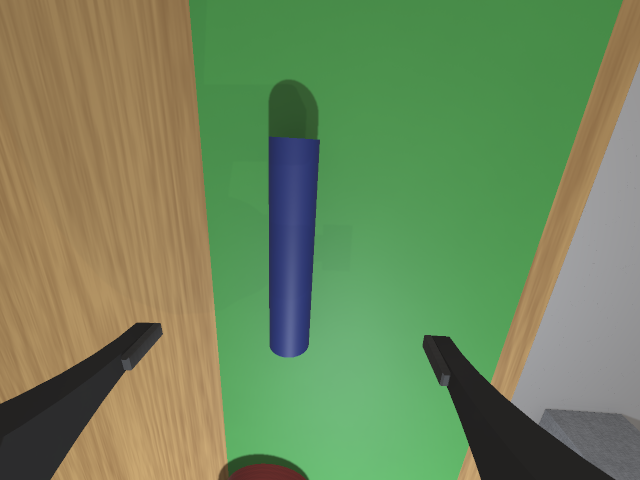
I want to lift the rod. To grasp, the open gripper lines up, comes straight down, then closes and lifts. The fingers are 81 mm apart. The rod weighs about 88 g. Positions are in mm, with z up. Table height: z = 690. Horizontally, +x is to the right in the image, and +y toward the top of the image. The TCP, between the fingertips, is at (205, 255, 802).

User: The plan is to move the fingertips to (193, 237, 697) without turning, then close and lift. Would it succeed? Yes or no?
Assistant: Yes

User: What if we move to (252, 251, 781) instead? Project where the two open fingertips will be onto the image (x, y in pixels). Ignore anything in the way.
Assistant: (316, 304) and (530, 313)

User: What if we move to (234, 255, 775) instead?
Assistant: (272, 286) and (475, 294)

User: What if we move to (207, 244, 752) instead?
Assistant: (228, 281) and (392, 287)

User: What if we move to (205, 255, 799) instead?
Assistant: (169, 321) and (419, 332)

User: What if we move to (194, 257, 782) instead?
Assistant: (164, 289) and (377, 298)

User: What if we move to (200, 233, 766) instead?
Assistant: (206, 317) and (381, 325)

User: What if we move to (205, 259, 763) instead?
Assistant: (211, 263) and (395, 270)
